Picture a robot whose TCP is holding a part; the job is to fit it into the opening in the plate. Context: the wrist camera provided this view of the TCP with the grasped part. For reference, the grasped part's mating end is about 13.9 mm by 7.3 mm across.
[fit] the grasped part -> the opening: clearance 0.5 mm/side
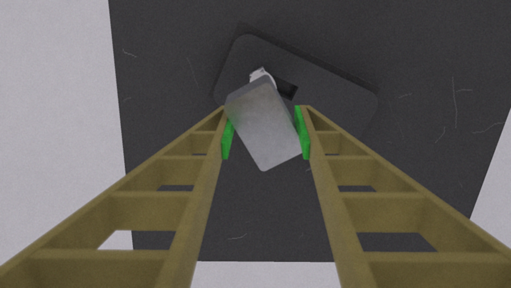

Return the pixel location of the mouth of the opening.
(282, 88)

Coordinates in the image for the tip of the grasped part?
(263, 81)

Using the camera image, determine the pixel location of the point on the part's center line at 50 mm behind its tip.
(264, 110)

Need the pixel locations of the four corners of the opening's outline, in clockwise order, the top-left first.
(273, 75), (298, 87), (291, 101), (266, 89)

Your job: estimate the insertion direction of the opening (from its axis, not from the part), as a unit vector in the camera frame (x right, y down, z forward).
[0.02, -0.38, 0.93]

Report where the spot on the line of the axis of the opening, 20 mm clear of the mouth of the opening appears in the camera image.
(284, 98)

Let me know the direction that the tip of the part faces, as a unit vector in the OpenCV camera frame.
[0.01, -0.38, 0.93]

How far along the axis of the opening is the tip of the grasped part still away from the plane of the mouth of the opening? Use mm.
Can't tell exactly from nearly end-on: about 0 to 10 mm. A side view would settle it.

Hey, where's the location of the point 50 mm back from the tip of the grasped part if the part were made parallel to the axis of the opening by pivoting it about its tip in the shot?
(263, 110)

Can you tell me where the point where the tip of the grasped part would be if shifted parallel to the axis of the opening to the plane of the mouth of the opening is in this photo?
(263, 79)

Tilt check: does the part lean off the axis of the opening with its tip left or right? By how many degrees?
0 degrees

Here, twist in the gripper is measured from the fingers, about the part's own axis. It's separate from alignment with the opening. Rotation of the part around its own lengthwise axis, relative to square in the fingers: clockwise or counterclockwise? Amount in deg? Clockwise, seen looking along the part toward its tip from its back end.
Counterclockwise, 29 degrees

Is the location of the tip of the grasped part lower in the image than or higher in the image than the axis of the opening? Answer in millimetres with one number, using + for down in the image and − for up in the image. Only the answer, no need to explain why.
-4.6

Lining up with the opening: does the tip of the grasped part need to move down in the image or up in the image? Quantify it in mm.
Down, 4.6 mm

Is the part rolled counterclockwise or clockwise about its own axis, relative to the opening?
Clockwise

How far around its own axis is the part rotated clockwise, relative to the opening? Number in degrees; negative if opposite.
36
